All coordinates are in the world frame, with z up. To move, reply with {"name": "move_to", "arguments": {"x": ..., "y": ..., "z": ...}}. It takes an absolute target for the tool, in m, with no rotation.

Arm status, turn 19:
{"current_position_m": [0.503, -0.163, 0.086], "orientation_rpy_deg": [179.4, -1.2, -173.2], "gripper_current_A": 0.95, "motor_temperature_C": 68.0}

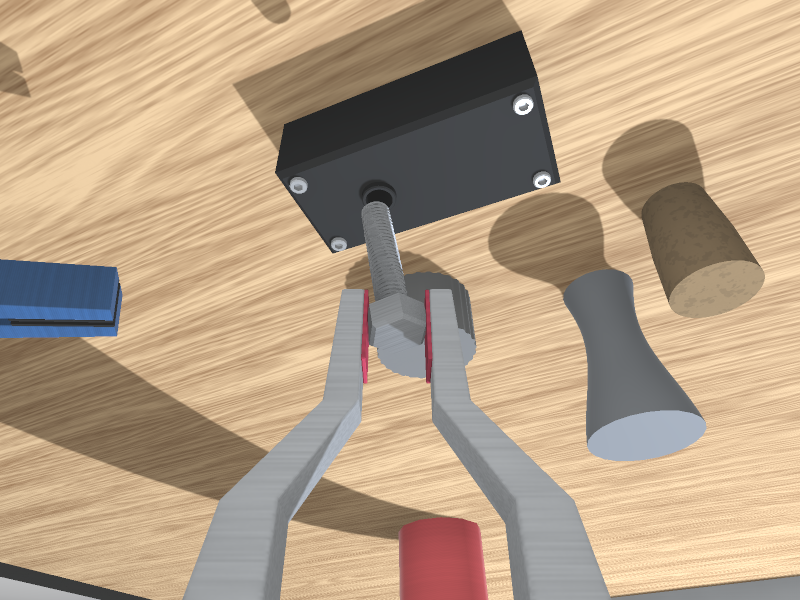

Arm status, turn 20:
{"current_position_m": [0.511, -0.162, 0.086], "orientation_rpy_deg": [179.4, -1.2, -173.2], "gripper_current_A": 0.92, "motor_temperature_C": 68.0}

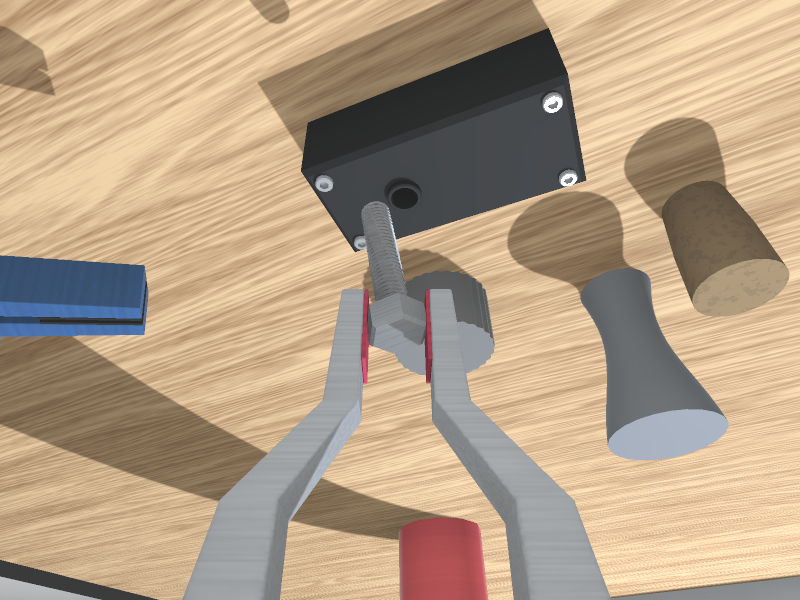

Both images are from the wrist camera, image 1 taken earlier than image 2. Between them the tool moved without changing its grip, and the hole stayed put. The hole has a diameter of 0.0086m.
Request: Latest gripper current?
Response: 0.92 A
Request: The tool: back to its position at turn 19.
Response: {"name": "move_to", "arguments": {"x": 0.503, "y": -0.163, "z": 0.086}}
